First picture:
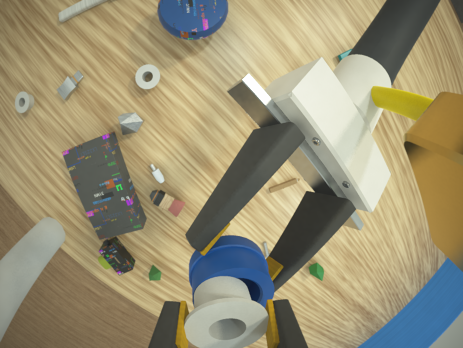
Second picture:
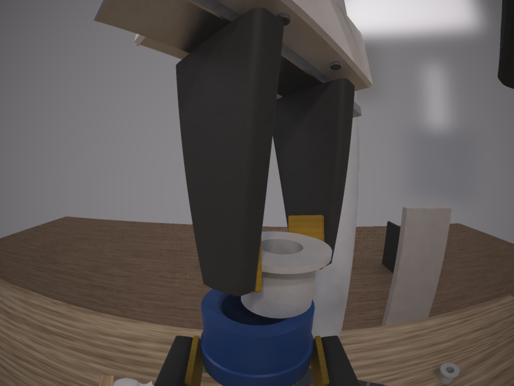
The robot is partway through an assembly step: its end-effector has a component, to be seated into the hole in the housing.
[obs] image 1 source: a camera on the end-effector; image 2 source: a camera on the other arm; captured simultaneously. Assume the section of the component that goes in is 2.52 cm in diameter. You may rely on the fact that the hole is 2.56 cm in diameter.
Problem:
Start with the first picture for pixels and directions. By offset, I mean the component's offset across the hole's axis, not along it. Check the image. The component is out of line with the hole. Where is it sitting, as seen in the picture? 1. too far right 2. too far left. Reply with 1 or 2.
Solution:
2

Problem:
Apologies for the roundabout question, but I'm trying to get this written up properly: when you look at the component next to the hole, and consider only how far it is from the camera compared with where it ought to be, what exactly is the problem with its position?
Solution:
It's too close to the camera

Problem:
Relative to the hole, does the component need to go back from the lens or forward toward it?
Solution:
Back from the lens, 3.9 mm.

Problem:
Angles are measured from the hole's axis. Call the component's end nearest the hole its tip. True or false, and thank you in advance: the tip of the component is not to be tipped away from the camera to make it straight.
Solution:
True

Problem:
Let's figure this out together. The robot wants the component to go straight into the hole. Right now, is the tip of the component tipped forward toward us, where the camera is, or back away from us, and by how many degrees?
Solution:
Back away from us, 2 degrees.

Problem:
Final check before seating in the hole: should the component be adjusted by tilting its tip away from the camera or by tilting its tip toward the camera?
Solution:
It should be adjusted by tilting its tip 2° toward the camera.
